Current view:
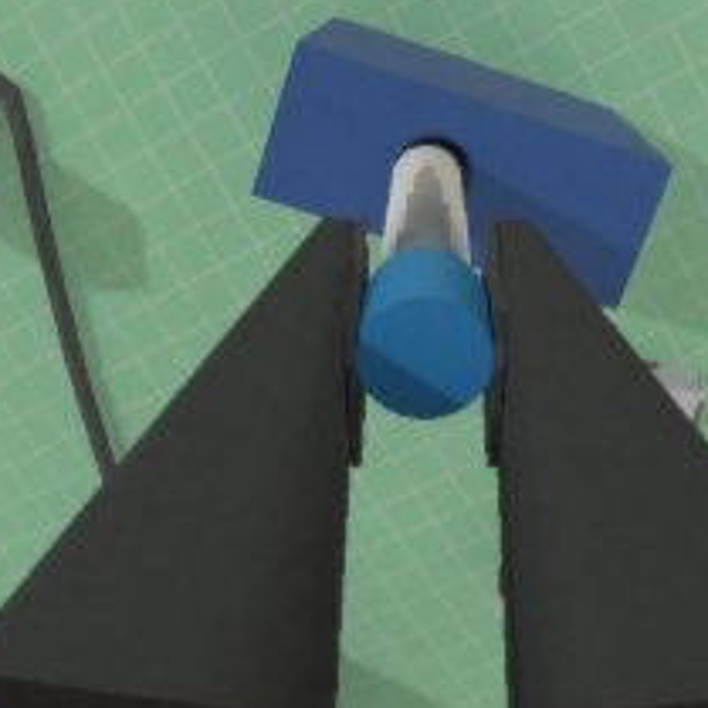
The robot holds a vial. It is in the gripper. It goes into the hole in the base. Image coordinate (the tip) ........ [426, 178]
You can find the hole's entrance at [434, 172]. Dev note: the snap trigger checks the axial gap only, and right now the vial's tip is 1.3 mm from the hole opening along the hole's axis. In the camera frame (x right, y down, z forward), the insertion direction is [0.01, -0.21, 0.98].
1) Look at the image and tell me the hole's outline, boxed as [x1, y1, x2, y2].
[398, 137, 470, 206]
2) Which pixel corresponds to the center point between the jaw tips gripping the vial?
[425, 269]
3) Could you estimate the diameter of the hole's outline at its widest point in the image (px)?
71
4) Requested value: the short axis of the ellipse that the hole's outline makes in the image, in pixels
69
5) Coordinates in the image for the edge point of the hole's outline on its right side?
[470, 172]
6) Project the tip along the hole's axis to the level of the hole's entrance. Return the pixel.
[426, 176]
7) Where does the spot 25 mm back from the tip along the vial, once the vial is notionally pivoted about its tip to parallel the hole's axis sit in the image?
[424, 219]
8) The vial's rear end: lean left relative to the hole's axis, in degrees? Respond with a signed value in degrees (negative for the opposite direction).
-0.6
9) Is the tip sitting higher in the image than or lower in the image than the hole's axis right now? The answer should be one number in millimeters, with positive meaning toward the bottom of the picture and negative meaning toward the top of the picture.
1
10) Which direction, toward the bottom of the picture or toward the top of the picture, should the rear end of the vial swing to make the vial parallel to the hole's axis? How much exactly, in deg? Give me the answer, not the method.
1.7° up
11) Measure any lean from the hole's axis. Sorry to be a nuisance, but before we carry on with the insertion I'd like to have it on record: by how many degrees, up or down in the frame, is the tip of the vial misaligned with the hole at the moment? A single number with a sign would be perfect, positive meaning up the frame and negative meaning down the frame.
+1.7°
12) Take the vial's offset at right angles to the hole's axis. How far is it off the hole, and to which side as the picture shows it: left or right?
1 mm to the left
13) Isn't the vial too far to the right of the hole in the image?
No
